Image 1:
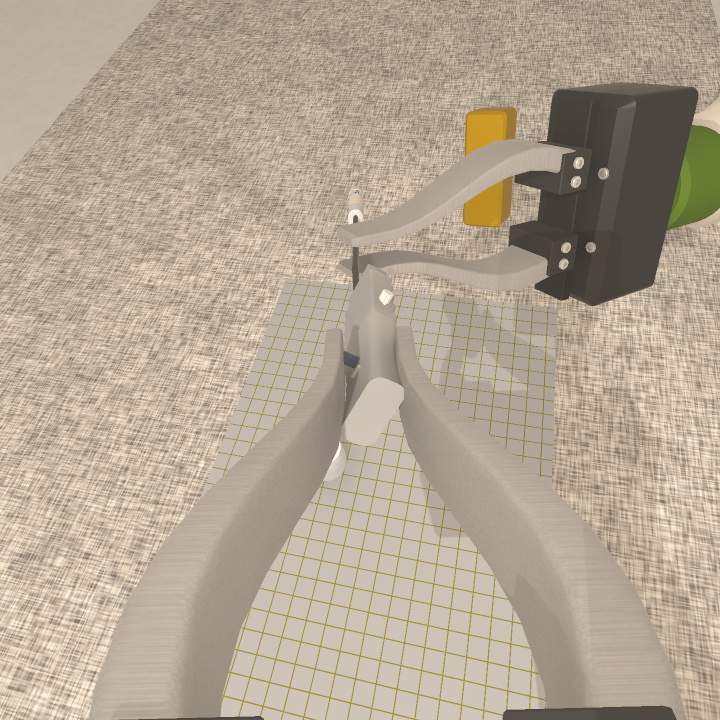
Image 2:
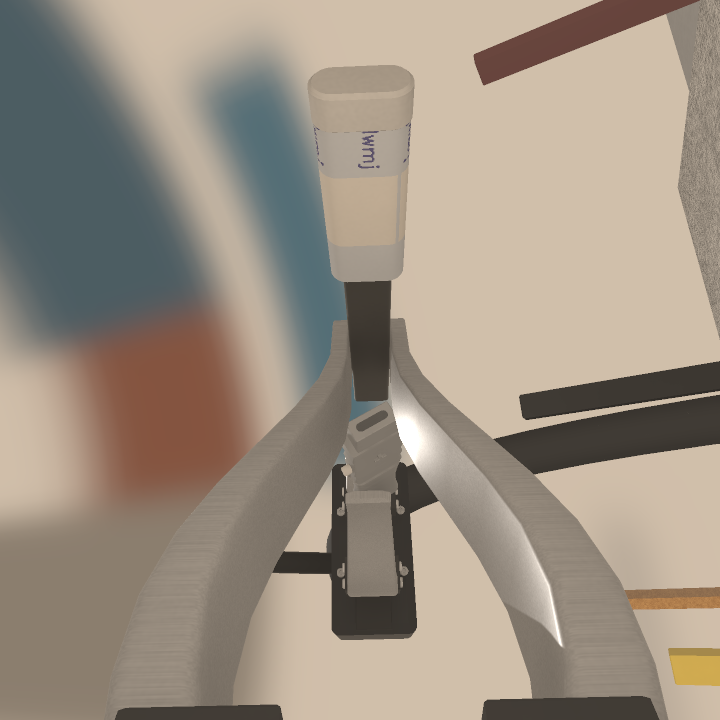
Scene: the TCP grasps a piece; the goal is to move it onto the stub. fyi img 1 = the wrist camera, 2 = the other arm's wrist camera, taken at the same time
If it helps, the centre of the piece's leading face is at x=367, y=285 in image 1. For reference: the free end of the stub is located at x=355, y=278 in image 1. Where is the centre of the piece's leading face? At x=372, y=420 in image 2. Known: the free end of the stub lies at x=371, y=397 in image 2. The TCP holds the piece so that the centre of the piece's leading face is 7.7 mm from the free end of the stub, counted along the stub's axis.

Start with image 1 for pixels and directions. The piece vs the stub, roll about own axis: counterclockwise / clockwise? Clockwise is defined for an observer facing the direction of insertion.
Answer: clockwise
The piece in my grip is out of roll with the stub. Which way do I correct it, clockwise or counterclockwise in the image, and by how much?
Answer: Counterclockwise, by 29°.
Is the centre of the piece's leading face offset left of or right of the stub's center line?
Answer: right
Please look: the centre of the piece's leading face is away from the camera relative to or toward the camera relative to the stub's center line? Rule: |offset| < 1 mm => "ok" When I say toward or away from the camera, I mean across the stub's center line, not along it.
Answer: ok
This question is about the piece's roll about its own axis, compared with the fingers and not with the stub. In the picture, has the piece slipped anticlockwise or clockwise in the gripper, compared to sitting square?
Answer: clockwise
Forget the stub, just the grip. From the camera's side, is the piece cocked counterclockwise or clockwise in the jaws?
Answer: clockwise
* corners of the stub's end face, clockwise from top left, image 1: x=351, y=265, x=358, y=264, x=359, y=290, x=353, y=291
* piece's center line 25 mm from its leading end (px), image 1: x=368, y=318
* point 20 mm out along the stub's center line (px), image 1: x=355, y=301
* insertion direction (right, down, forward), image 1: [0.00, -0.51, 0.86]
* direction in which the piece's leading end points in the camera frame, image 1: [0.00, -0.51, 0.86]
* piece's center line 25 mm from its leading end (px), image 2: x=373, y=449
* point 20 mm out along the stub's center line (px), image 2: x=372, y=423
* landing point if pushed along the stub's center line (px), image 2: x=371, y=410
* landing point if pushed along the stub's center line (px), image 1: x=367, y=277
